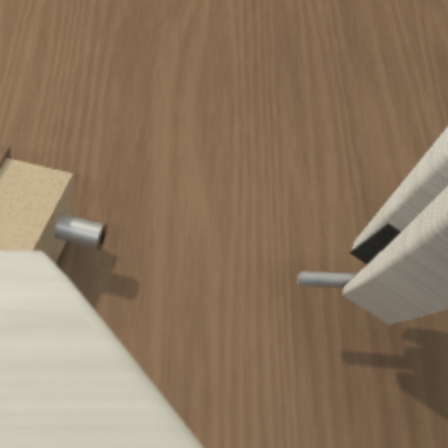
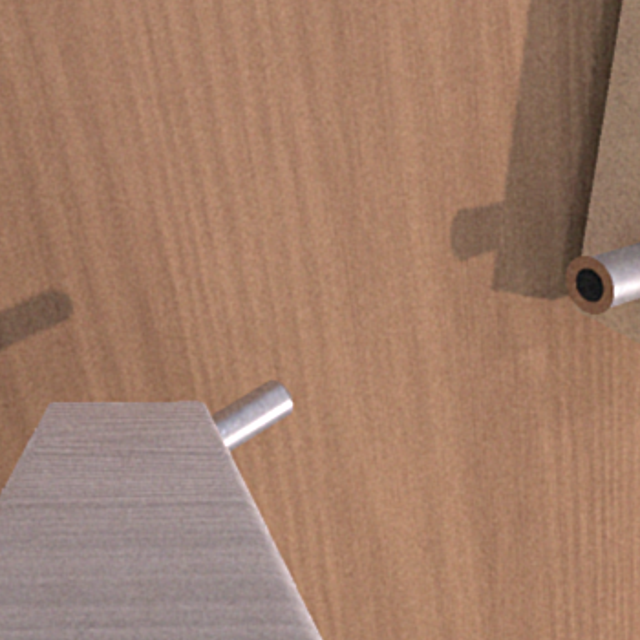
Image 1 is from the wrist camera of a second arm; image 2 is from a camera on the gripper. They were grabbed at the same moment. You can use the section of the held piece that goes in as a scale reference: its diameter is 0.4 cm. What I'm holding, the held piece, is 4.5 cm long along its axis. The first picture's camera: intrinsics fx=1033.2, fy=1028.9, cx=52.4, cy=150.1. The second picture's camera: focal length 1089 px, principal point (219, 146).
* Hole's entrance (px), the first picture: (102, 237)
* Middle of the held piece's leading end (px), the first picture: (298, 278)
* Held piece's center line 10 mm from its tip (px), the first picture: (338, 280)
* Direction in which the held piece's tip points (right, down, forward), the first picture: [-0.99, -0.03, 0.14]
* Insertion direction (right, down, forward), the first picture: [-0.93, -0.22, 0.28]
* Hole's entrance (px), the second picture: (589, 285)
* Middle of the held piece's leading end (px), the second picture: (284, 394)
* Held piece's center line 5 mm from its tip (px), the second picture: (245, 417)
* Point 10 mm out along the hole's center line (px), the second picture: (538, 301)
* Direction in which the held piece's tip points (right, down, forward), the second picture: [0.81, -0.37, 0.46]
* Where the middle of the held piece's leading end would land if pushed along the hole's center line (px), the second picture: (627, 285)
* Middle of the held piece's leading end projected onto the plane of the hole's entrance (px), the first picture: (99, 229)
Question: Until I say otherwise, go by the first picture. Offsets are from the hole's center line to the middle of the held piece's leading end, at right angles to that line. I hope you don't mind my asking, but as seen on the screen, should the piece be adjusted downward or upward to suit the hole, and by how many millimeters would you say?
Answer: Downward, 1.9 mm
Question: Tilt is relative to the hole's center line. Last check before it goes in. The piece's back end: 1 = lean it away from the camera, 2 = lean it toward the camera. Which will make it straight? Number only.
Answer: 2
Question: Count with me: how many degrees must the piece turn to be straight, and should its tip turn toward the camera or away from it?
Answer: 7 degrees, away from the camera.
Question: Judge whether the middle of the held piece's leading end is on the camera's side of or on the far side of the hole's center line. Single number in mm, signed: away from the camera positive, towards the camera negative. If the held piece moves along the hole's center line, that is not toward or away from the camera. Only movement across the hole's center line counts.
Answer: -5.8
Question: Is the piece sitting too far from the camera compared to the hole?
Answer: No
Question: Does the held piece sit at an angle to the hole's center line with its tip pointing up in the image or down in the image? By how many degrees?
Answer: Down, 12°
